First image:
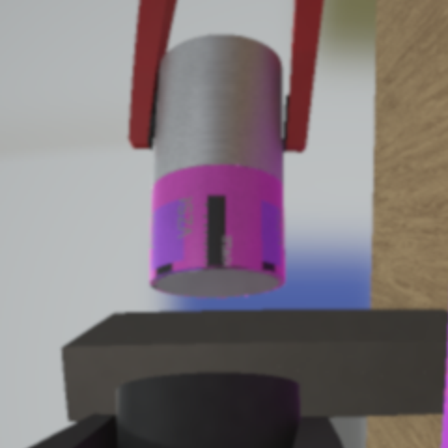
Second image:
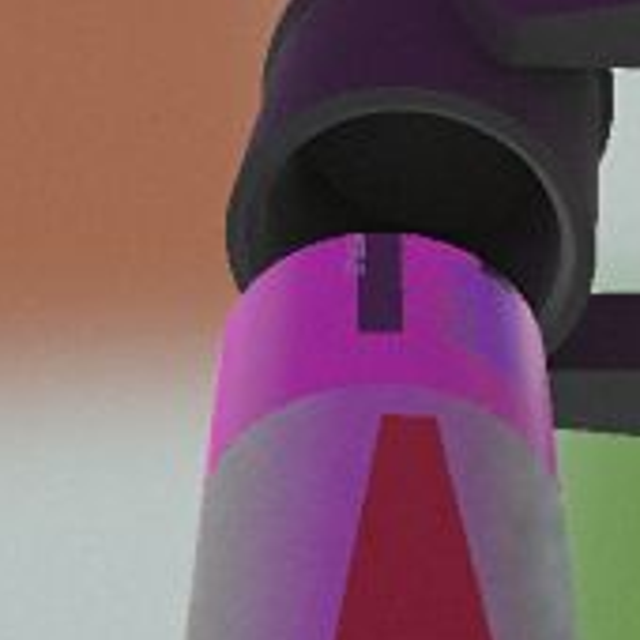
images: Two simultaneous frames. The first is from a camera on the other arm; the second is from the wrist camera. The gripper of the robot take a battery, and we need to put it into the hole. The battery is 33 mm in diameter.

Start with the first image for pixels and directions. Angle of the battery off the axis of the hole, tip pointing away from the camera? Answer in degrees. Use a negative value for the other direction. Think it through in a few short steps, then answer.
Tip at (217, 284)
50 mm back along its center line: (220, 102)
If it were straight, that would be at (220, 113)
The difference has a component of 12.0 px towards the camera
At about 2.14 px/mm, that's 12.0 / 2.14 = 5.6 mm
Its tail end leans asin(5.6 / 50) = 6° that way, so its tip points away from the camera
So: 6
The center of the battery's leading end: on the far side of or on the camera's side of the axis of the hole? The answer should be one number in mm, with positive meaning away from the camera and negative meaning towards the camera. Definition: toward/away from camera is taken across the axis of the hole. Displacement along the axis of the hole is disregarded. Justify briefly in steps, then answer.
The first image: tip at (217, 284), hole at (208, 389)
The second image: tip at (381, 366), hole at (408, 250)
Let g be the gap along the axis, d the offset away from the first image's camera, and s the offset to the right in the first image
s ≈ 2.5 mm
In the first image it looks 25.1 mm out along the axis: 0.99 g - 0.16 d = 25.1
In the second image it looks -0.5 mm across the axis (right is positive): -0.98 d - 0.18 s = -0.5
Solving: g = 25.4 mm, d = 0.1 mm
So: 0.1
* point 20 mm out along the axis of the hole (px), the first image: (207, 306)
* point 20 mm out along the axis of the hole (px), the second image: (389, 355)
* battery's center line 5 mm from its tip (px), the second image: (381, 397)
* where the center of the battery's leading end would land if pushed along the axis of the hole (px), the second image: (407, 231)
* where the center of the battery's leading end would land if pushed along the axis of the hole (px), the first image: (219, 389)
